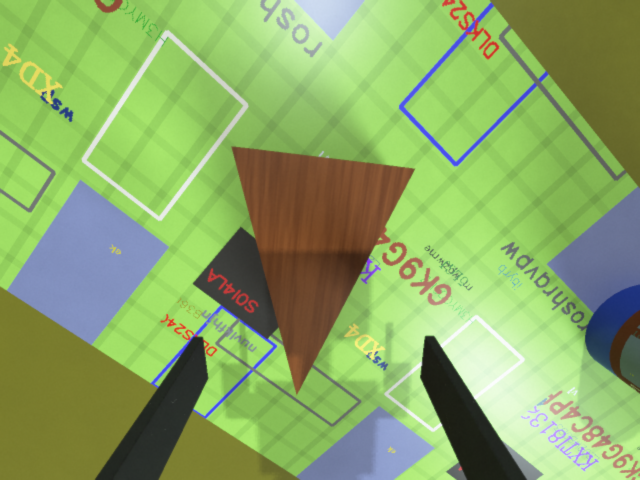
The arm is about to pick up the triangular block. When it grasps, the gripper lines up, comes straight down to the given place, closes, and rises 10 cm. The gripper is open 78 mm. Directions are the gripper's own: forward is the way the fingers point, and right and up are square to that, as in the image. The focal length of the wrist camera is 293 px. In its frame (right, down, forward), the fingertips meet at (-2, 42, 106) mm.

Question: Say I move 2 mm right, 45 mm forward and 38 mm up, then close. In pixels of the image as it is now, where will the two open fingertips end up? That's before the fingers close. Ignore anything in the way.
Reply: (237, 226) and (400, 226)

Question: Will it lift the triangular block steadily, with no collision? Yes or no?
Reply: Yes

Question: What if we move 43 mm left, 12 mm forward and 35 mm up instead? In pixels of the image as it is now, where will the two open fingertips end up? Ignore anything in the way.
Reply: (90, 255) and (301, 254)

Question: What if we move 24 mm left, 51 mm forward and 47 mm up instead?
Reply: (185, 206) and (346, 205)

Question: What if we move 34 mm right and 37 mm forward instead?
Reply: (304, 305) and (464, 305)

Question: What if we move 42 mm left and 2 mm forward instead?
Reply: (95, 354) and (307, 353)

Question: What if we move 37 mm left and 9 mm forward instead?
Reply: (120, 342) and (319, 341)

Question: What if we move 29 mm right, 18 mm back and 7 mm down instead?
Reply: (282, 412) and (532, 411)
